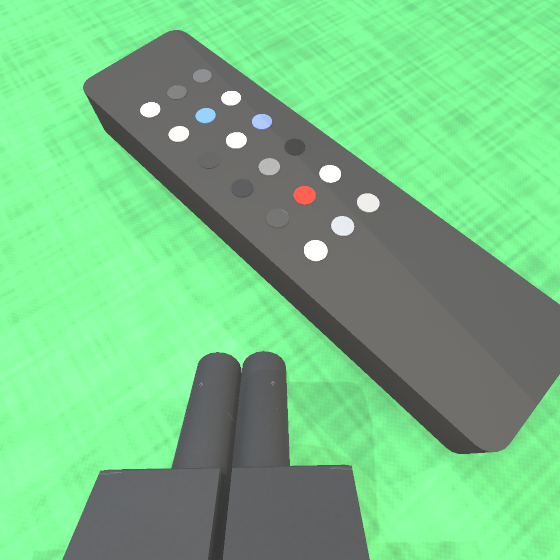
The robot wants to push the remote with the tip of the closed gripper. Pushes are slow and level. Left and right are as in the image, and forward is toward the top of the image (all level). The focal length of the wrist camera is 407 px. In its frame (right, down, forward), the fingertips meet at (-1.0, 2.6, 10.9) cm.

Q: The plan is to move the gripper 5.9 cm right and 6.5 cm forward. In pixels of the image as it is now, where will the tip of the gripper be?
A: (426, 178)

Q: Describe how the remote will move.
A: It slides, and turns counterclockwise by about 40° (seen from above).
